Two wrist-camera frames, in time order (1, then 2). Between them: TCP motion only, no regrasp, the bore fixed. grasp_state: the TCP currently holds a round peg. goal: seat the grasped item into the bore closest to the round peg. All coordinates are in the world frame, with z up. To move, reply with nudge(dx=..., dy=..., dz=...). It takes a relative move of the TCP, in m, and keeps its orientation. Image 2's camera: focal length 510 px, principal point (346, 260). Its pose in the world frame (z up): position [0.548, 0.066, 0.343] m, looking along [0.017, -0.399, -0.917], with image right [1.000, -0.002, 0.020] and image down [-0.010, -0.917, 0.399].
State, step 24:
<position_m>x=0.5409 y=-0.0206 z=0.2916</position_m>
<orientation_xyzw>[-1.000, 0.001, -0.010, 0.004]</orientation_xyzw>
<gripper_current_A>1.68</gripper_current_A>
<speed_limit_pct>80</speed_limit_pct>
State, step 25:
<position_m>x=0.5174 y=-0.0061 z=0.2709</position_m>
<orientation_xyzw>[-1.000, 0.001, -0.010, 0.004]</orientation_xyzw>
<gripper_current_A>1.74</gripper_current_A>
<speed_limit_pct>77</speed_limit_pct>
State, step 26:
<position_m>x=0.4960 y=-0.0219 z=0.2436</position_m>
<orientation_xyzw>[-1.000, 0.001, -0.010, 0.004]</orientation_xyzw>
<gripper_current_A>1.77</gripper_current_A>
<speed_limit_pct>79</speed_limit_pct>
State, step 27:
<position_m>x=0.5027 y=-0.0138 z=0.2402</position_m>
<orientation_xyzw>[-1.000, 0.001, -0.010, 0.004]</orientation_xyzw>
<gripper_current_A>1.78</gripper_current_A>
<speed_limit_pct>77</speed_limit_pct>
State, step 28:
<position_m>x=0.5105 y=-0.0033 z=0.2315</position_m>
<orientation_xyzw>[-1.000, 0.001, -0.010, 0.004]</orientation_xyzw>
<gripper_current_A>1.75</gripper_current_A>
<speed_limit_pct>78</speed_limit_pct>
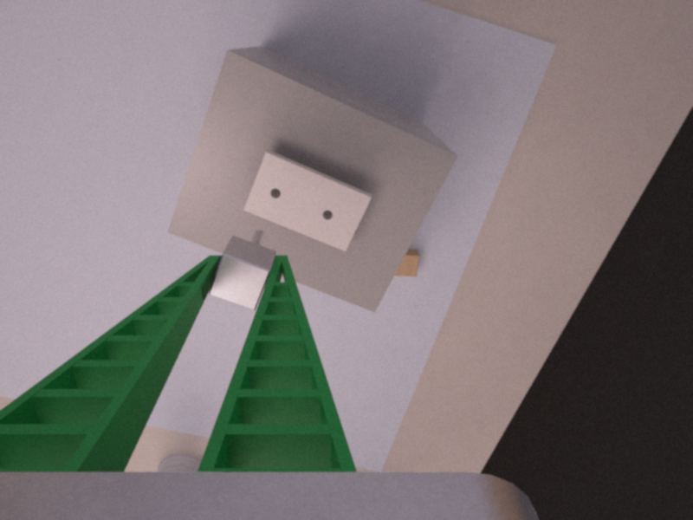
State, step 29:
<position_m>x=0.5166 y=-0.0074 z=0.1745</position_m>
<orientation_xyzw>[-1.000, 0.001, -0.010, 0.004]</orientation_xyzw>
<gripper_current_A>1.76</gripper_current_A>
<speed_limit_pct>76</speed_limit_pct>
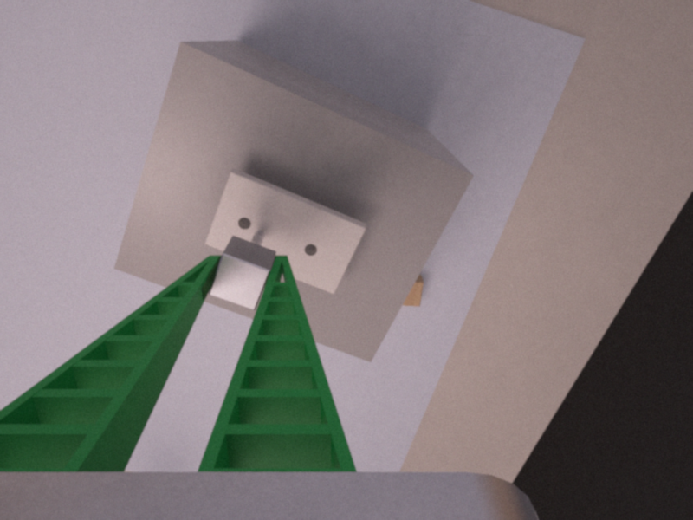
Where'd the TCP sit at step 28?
x=0.5105 y=-0.0033 z=0.2315
